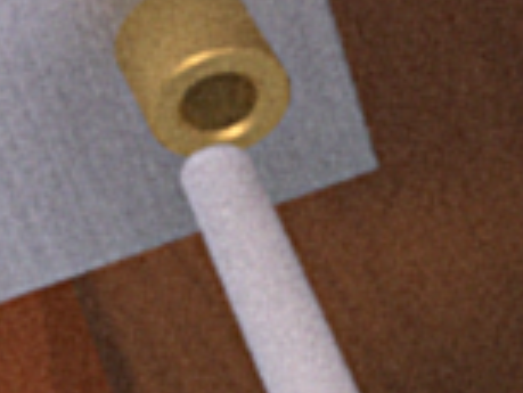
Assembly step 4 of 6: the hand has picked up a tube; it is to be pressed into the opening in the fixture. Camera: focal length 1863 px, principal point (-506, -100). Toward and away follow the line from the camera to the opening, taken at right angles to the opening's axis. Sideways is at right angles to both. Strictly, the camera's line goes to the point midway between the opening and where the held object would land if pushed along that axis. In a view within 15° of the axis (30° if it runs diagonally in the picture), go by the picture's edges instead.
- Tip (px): (216, 171)
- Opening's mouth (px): (220, 106)
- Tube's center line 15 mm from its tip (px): (265, 283)
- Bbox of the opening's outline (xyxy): [182, 76, 259, 136]
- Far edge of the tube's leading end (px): (228, 193)
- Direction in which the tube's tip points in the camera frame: [0.03, -0.56, 0.83]
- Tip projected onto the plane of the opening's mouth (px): (174, 94)

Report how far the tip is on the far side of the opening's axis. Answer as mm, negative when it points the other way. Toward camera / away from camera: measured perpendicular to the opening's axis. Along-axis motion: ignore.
-4.2

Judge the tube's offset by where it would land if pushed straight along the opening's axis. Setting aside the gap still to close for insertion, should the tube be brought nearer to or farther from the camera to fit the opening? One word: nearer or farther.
farther

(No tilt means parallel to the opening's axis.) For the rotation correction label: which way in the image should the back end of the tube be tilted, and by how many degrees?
Right, 4°
